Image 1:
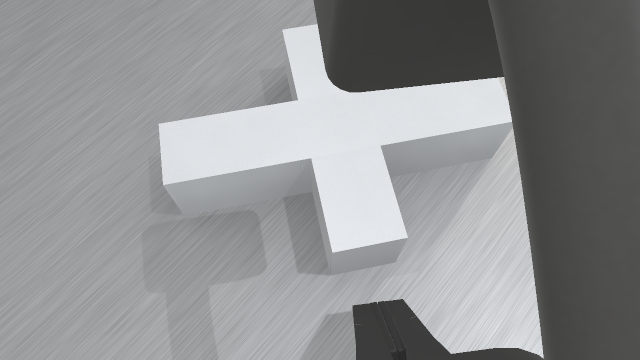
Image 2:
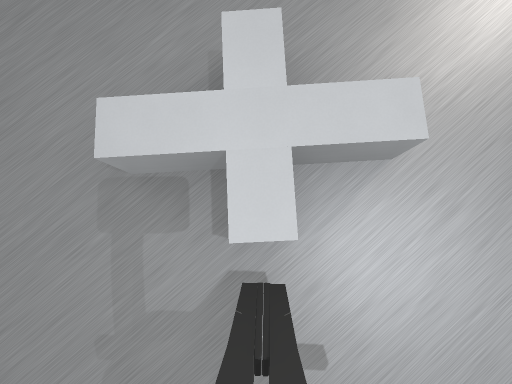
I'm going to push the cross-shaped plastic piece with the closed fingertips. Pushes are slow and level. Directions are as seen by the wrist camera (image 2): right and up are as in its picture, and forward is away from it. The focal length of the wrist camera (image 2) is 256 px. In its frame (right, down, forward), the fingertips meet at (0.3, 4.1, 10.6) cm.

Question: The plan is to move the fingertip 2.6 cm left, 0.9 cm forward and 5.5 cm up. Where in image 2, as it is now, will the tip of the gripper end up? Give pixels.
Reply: (205, 162)

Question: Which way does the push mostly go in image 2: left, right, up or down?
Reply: up

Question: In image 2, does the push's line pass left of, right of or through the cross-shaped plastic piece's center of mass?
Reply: Left of it

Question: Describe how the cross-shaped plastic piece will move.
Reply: It slides, and turns clockwise by about 25° (seen from above).
